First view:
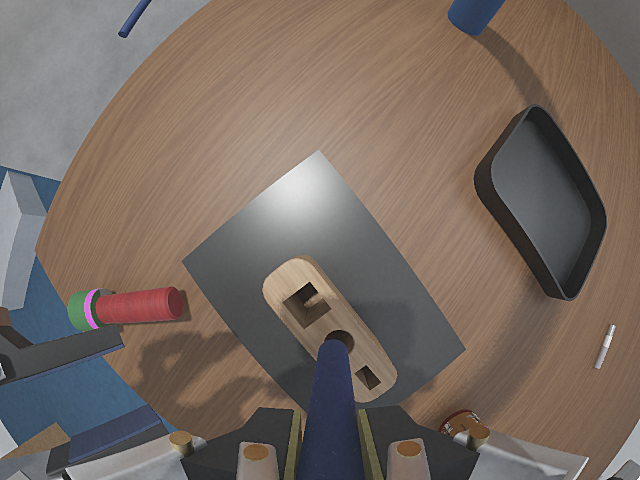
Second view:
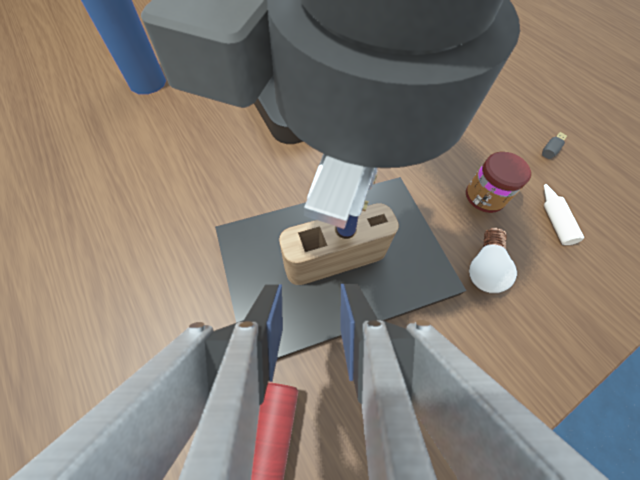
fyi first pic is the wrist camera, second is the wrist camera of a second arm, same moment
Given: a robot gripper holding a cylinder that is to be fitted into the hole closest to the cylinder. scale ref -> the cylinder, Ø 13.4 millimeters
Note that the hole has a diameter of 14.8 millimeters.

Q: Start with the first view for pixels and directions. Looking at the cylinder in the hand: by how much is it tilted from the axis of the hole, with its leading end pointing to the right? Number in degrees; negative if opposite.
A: 3

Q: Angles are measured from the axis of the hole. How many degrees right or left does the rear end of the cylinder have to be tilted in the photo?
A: 3° right.
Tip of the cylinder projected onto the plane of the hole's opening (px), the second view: (345, 233)
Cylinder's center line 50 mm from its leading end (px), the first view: (332, 415)
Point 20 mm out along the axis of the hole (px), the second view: (348, 214)
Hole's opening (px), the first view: (338, 344)
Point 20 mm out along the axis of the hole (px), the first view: (342, 362)
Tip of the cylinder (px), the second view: (346, 227)
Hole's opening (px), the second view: (345, 229)

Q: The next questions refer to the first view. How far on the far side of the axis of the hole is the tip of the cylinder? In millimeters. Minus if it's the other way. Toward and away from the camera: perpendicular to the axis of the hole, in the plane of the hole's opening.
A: 0.3
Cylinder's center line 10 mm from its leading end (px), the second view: (347, 220)

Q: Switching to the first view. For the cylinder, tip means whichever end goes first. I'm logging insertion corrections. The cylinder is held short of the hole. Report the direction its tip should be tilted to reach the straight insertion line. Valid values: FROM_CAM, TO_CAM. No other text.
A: TO_CAM

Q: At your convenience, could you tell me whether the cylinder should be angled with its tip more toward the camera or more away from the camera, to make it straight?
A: Toward
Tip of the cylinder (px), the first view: (333, 353)
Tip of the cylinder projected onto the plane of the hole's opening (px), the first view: (332, 346)
